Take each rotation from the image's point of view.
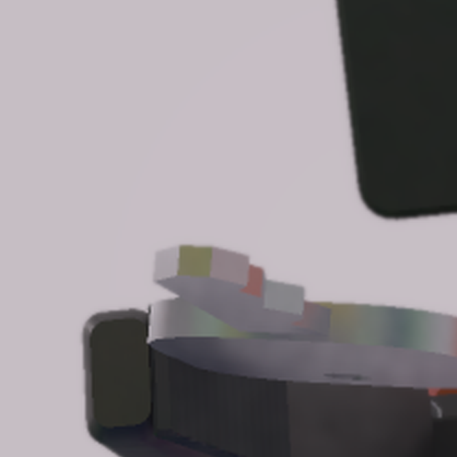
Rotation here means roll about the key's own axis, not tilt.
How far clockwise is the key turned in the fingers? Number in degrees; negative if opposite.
8
